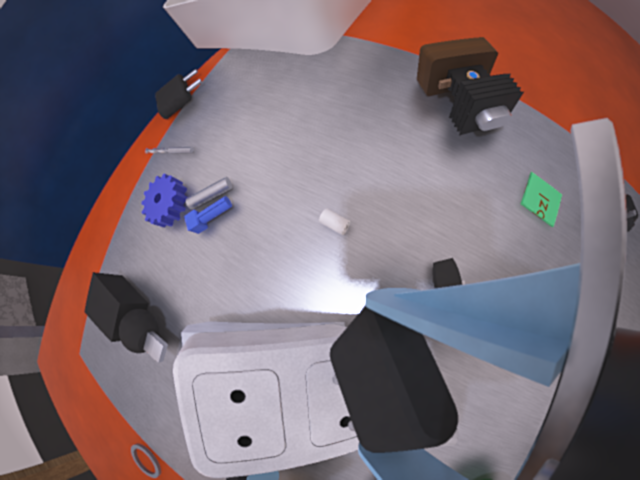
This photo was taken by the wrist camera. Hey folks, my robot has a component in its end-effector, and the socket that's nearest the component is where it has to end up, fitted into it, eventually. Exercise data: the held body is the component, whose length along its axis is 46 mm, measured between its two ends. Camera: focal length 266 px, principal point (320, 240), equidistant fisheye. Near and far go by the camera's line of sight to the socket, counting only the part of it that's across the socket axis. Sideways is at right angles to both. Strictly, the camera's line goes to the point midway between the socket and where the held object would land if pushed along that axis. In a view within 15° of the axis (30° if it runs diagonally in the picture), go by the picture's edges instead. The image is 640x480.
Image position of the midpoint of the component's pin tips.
(345, 402)
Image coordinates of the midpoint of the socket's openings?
(344, 401)
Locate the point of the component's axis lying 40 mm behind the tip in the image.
(403, 372)
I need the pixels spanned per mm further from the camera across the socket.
2.0
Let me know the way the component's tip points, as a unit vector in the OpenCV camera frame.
[-0.28, 0.68, 0.68]
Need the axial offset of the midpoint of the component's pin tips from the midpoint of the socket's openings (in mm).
6.0 mm
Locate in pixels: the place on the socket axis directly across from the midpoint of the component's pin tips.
(352, 407)
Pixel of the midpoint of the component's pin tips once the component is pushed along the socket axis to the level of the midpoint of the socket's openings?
(337, 397)
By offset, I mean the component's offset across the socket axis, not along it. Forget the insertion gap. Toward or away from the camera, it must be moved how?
Away from the camera
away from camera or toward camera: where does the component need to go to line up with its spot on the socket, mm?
away from camera, 3.8 mm
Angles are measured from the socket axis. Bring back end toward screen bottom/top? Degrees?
Toward screen bottom, 20.7°
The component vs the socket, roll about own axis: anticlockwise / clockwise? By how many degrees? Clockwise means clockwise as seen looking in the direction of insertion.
Anticlockwise, 2.6°
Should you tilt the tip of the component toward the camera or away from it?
toward
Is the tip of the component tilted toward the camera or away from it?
away
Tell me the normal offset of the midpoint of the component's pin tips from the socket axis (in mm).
3.9 mm
